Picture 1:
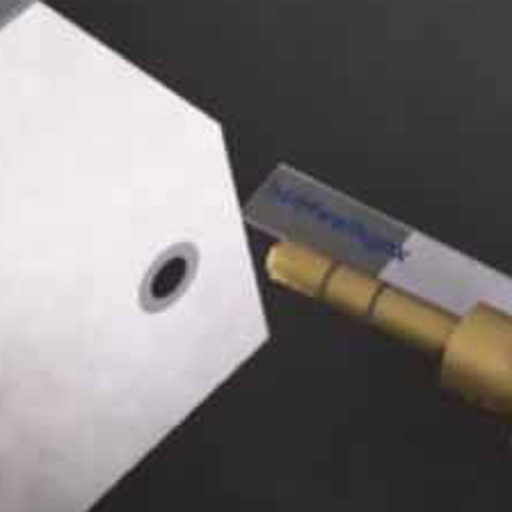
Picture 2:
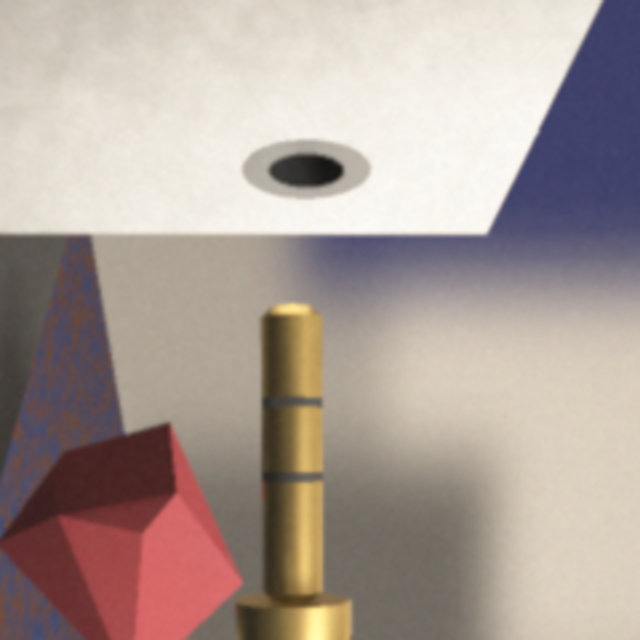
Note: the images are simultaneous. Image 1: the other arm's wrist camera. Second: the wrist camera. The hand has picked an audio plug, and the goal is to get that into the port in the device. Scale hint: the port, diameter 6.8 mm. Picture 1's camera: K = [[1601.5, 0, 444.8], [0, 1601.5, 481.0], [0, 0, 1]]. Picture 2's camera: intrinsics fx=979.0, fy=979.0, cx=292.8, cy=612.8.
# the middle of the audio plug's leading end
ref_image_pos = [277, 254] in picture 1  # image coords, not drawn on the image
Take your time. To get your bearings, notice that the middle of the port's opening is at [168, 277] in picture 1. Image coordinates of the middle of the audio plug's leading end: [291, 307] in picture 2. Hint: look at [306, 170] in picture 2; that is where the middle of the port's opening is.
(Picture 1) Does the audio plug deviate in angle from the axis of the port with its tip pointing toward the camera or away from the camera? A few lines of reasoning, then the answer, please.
If it were straight, the audio plug would be seen about 62° from end-on
It's seen about 66° from end-on
Its tail end leans 66 - 62 = 4° away from the camera, so its tip points toward the camera
Final answer: Toward
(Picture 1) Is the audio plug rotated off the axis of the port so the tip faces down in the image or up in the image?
Down
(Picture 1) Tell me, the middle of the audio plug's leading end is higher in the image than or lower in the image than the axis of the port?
Higher
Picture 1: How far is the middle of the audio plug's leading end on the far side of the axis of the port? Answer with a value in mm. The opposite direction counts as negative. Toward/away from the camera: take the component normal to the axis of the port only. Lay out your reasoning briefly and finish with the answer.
Picture 1: tip at [277, 254], port at [168, 277]
Picture 2: tip at [291, 307], port at [306, 170]
Let g be the gap along the axis, d the offset away from picture 1's camera, and s the offset downward in picture 1
s ≈ -11.3 mm
In picture 1 it looks 9.9 mm out along the axis: 0.86 g + 0.52 d + 0.02 s = 9.9
In picture 2 it looks -1.5 mm across the axis (right is positive): -0.93 d - 0.37 s = -1.5
Solving: g = 8.1 mm, d = 6.1 mm
Final answer: 6.1
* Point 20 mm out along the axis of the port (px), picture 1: [275, 356]
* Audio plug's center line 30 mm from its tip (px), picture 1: [463, 344]
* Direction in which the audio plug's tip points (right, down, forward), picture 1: [-0.86, -0.44, 0.27]
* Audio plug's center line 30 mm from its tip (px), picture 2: [292, 599]
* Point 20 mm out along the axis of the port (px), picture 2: [306, 395]
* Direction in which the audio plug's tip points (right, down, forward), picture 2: [0.00, -0.99, -0.16]
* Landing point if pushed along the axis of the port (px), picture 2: [291, 229]
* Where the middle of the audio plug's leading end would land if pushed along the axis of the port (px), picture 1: [235, 224]
